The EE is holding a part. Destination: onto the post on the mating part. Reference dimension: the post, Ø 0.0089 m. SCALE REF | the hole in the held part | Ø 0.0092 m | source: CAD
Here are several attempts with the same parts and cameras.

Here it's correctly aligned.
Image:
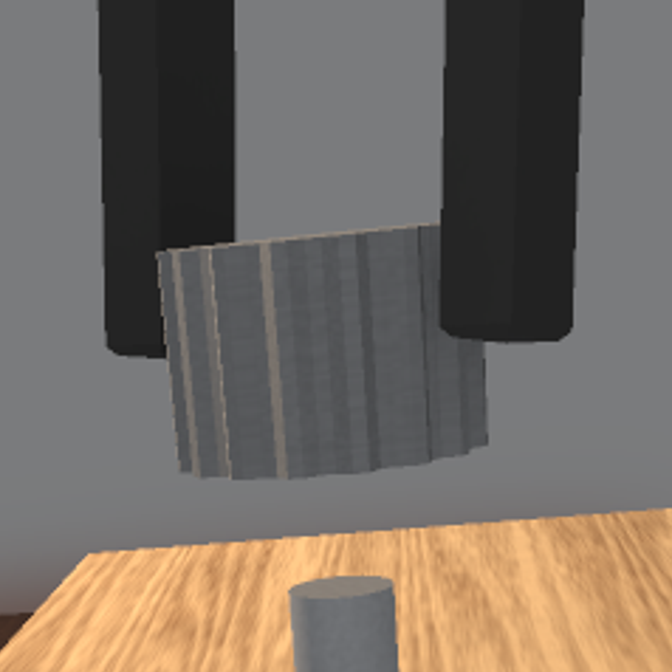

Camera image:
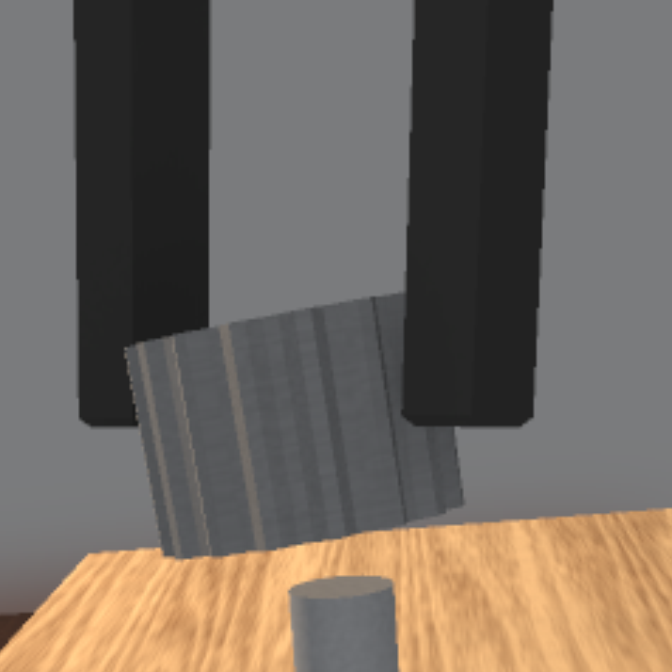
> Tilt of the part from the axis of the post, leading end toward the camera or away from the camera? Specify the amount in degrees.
toward, 5 degrees

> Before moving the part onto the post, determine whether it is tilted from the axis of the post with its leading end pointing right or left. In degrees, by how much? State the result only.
right, 5 degrees
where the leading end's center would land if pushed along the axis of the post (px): x=316, y=589

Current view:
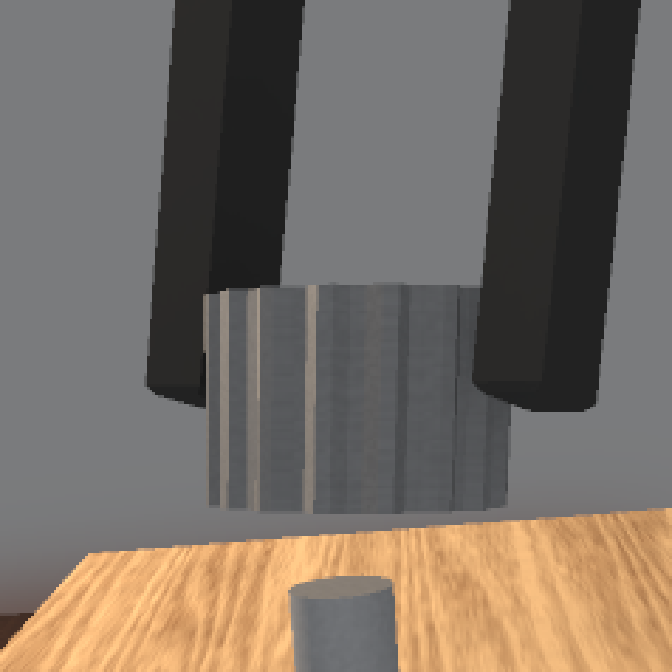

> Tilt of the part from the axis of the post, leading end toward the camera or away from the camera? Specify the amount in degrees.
toward, 6 degrees

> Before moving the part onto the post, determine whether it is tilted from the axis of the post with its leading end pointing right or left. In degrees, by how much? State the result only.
left, 5 degrees
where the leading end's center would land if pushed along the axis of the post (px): x=359, y=577

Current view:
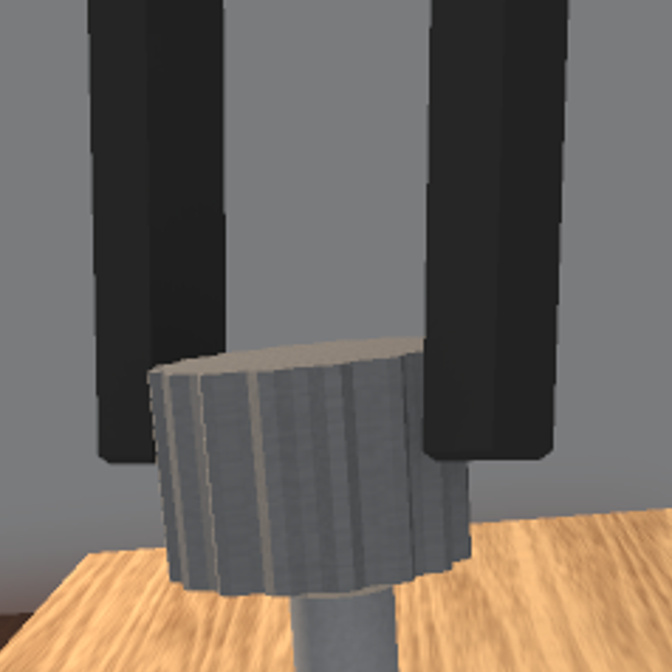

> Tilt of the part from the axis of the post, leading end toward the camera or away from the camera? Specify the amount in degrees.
0 degrees

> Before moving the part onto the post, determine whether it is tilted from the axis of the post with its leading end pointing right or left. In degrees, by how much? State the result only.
0 degrees
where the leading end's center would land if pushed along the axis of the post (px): x=321, y=588

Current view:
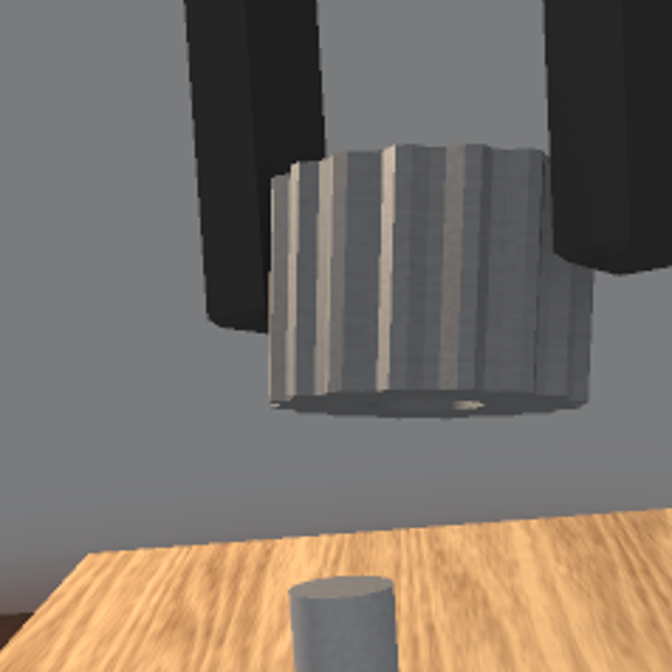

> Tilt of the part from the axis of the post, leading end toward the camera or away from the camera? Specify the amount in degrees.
toward, 11 degrees

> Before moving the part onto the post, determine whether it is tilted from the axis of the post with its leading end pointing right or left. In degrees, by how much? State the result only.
left, 5 degrees
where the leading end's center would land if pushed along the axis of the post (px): x=434, y=582

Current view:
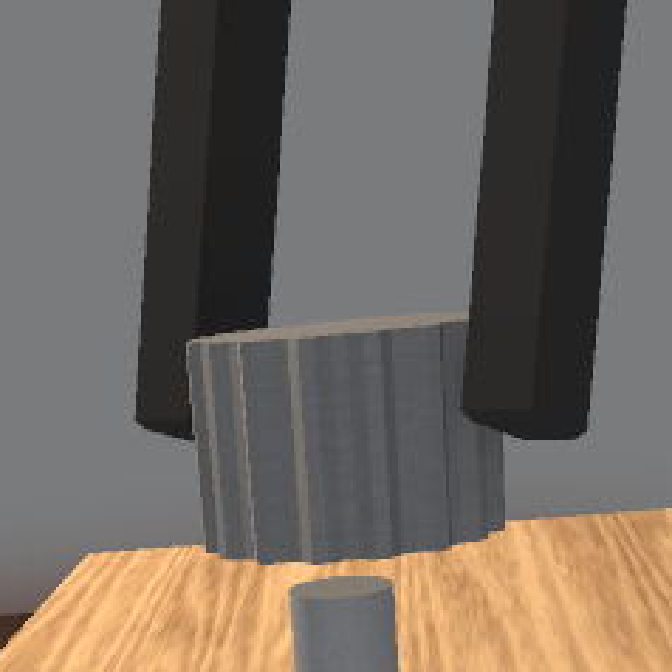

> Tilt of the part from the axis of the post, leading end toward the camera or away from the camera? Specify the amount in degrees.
toward, 1 degree

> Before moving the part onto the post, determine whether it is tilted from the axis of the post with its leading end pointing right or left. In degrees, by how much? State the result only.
0 degrees
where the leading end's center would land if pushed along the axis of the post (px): x=356, y=580

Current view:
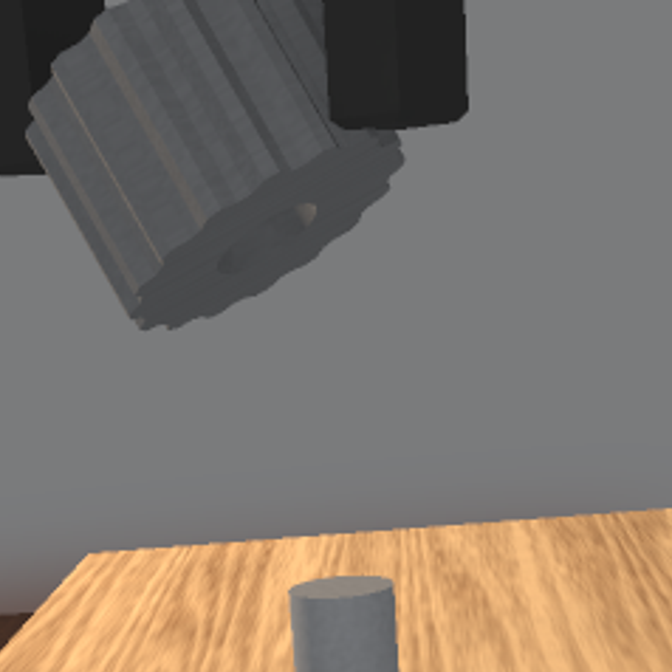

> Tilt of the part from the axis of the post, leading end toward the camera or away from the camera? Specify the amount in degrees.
toward, 19 degrees

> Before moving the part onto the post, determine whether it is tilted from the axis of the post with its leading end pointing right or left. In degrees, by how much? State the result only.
right, 25 degrees
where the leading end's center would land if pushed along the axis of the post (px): x=293, y=584

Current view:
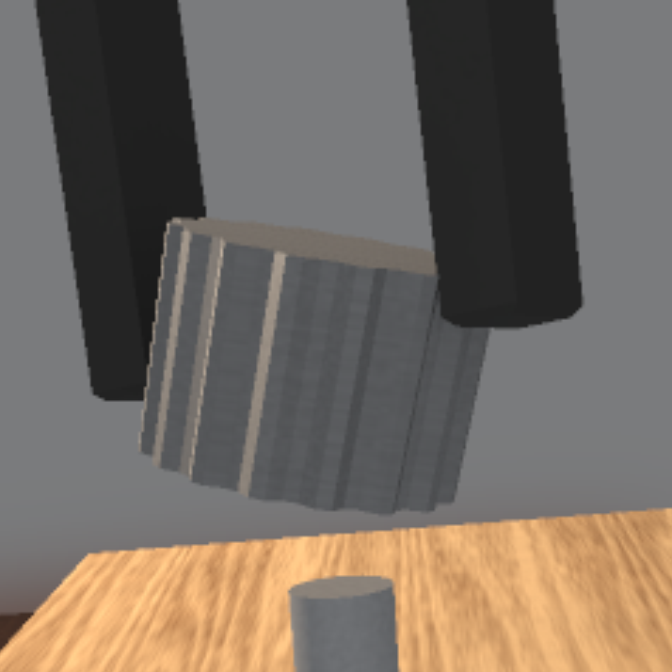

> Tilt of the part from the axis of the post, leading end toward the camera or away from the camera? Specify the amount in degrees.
away, 4 degrees

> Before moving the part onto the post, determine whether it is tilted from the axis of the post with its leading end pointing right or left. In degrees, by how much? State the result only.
left, 14 degrees
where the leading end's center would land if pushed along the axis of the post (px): x=306, y=603
